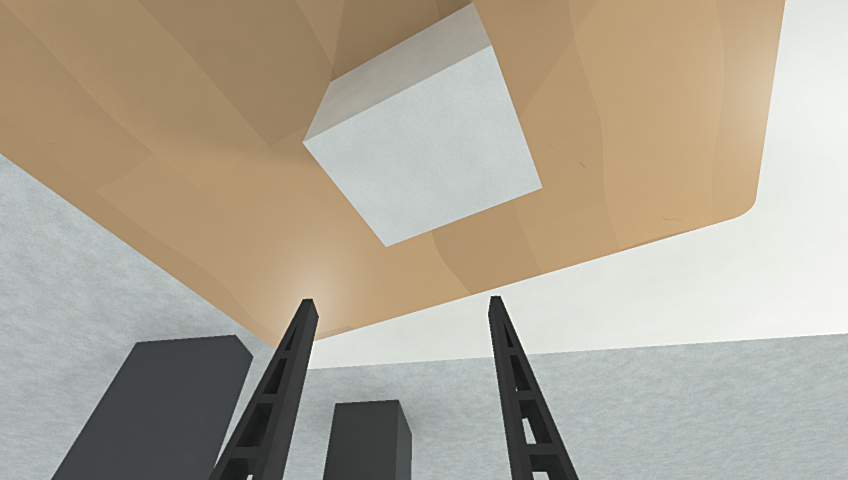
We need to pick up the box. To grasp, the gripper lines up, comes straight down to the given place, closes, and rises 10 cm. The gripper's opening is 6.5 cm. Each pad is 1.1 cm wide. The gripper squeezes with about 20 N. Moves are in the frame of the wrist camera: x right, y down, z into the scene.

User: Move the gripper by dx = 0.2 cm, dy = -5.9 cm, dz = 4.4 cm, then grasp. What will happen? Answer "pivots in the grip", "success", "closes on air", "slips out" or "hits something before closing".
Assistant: hits something before closing

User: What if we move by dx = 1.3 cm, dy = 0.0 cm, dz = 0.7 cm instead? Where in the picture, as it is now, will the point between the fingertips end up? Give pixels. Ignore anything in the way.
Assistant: (435, 303)

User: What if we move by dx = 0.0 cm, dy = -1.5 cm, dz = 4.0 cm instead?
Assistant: (407, 260)

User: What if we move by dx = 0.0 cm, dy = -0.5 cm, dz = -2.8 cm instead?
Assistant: (397, 306)

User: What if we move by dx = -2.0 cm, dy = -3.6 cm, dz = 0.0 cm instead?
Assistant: (349, 209)
